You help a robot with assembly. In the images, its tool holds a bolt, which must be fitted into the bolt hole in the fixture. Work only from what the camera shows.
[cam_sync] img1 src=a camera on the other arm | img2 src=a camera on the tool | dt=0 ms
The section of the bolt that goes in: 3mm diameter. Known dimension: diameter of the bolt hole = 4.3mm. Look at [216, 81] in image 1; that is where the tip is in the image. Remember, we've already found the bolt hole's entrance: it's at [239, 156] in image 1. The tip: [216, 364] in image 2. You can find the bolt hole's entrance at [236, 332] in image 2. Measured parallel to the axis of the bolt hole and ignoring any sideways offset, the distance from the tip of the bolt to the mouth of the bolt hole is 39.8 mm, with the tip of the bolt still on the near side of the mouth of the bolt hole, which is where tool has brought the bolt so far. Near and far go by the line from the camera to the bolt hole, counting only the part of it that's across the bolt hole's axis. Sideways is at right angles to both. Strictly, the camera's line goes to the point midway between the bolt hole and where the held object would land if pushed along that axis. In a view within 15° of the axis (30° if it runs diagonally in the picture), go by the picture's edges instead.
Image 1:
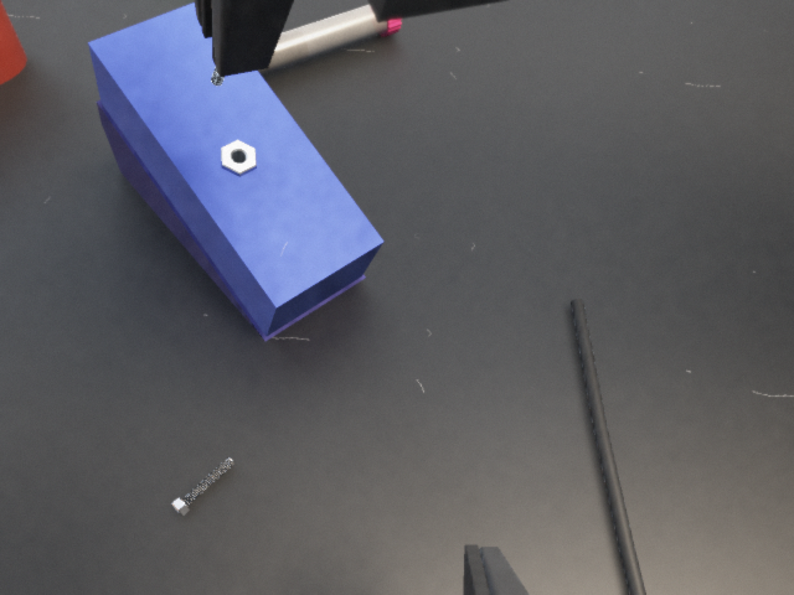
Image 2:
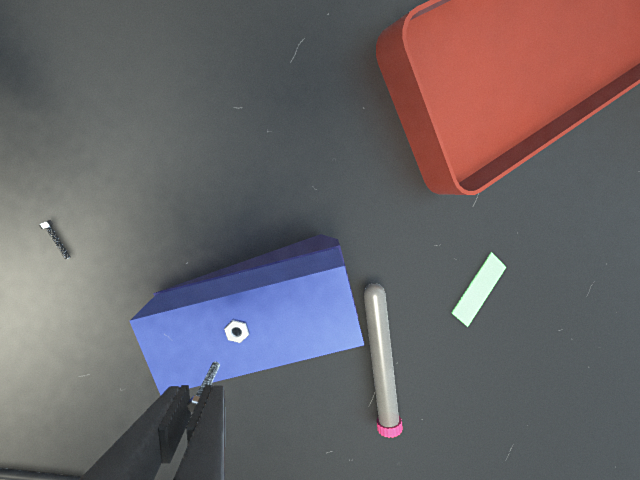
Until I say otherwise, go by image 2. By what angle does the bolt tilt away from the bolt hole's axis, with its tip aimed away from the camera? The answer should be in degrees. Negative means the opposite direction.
-10
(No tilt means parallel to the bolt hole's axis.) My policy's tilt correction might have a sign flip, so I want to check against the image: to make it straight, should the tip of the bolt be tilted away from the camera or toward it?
The tip should be tilted away from the camera.
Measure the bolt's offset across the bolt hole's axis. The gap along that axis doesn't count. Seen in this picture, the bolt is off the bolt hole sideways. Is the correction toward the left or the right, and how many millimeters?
Toward the right, 3 mm
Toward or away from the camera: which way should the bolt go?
Away from the camera
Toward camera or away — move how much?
7 mm away from the camera.
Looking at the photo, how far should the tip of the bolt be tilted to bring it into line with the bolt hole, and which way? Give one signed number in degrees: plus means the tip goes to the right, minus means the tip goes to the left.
-3°
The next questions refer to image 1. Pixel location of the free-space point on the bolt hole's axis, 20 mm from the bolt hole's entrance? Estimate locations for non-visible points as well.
[243, 119]
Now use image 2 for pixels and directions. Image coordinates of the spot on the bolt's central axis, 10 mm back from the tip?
[206, 384]
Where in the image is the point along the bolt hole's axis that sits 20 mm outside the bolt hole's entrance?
[227, 355]
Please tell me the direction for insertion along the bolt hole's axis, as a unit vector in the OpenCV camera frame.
[-0.03, -0.25, 0.97]
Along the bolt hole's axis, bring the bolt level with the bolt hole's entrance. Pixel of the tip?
[235, 316]
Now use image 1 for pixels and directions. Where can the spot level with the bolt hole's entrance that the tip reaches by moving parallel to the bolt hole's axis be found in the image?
[213, 161]
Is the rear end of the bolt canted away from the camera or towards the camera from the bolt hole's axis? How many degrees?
Can't tell exactly from this view: probably between 20 degrees towards and 21 degrees away. I'd look again from closer, or from another side.
